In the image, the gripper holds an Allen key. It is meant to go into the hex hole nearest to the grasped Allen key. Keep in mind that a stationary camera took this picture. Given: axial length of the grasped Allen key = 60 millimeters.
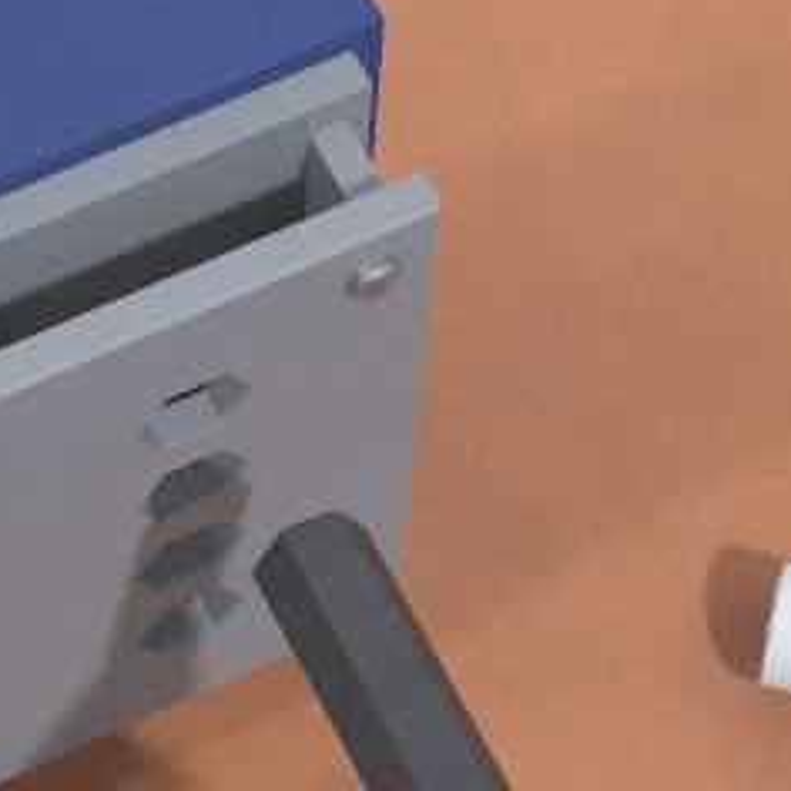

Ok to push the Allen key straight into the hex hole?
Not yet. Swing the Allen key's tail end 6° away from the camera, pivoting on its tip. Turn it 3° counterclockwise, as seen from its tail end. Move the Allen key 2.5 mm left and 0.8 mm toward the camera. Then guide it straight in.
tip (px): (305, 545)
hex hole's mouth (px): (195, 413)
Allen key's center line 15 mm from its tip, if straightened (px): (404, 725)
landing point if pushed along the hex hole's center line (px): (227, 400)
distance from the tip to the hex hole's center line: 2.6 mm
